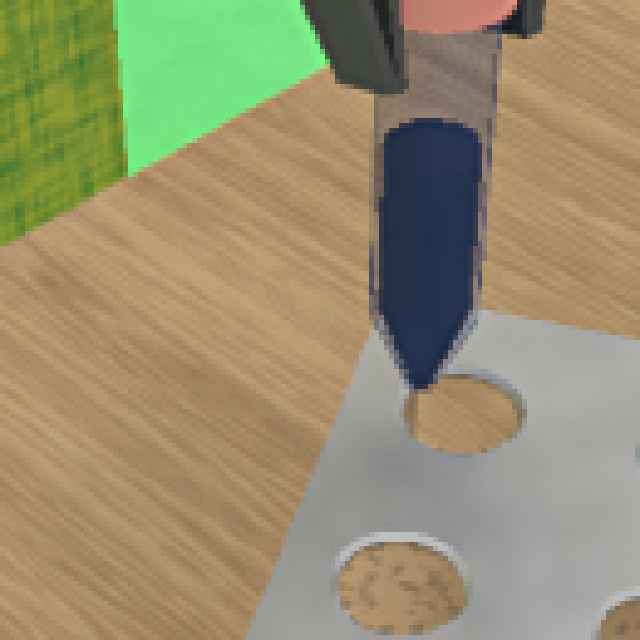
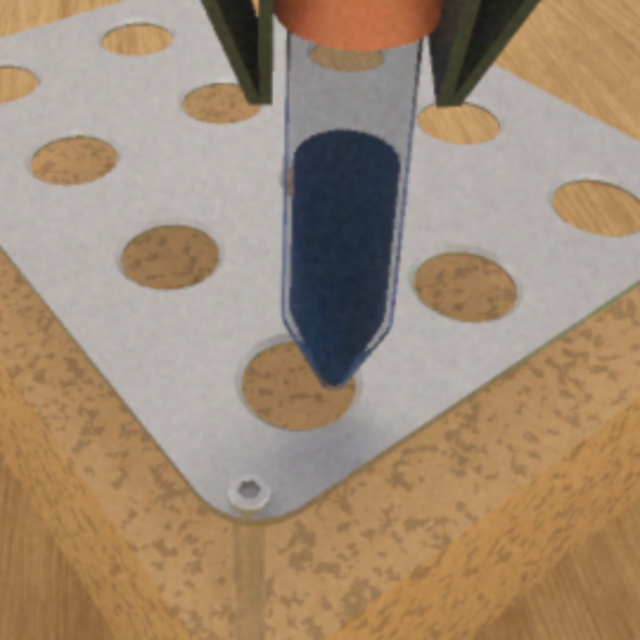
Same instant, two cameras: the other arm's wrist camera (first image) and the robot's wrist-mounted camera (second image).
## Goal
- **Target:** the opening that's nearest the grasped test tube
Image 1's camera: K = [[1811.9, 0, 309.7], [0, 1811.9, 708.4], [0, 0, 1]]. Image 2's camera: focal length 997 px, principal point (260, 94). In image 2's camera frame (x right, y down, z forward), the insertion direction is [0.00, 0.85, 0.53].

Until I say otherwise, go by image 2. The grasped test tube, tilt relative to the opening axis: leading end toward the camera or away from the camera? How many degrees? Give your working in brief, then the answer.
If it were straight, the grasped test tube would be seen about 42° from end-on
It's seen about 41° from end-on
Its top leans 42 - 41 = 1° toward the camera, so its leading end points away from the camera
So: away, 1 degree
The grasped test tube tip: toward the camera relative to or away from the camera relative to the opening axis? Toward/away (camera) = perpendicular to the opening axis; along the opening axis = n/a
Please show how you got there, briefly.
Image 2: leading end at (332, 380), opening at (298, 379)
Image 1: leading end at (420, 385), opening at (460, 409)
Let g be the gap along the axis, d the offset away from image 2's camera, and s the offset to the right in image 2
s ≈ 5.5 mm
In image 2 it looks 0.1 mm out along the axis: 0.67 g + 0.74 d - 0.02 s = 0.1
In image 1 it looks 3.1 mm out along the axis: 0.74 g - 0.52 d - 0.42 s = 3.1
Solving: g = 4.6 mm, d = -3.9 mm
So: toward
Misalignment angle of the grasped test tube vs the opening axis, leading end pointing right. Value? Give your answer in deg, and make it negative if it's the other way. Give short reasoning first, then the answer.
Leading end at (332, 380)
50 mm back along its center line: (349, 119)
If it were straight, that would be at (348, 114)
The difference has a component of 0.9 px right
At about 7.67 px/mm, that's 0.9 / 7.67 = 0.1 mm
Its top leans asin(0.1 / 50) = 0° that way
So: 0
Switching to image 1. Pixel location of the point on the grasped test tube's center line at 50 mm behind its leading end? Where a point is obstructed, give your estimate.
(434, 104)
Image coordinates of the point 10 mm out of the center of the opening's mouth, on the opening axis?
(465, 361)
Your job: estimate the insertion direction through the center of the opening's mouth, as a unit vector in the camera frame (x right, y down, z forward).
[-0.01, 0.62, 0.78]
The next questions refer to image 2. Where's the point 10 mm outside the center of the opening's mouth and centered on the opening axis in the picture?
(300, 335)
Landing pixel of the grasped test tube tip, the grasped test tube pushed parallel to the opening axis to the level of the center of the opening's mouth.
(331, 400)
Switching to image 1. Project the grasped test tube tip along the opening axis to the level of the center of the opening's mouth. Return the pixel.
(418, 407)
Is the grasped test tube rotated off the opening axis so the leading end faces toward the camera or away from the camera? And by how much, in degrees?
toward, 1 degree
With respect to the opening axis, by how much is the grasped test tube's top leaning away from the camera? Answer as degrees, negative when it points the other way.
1
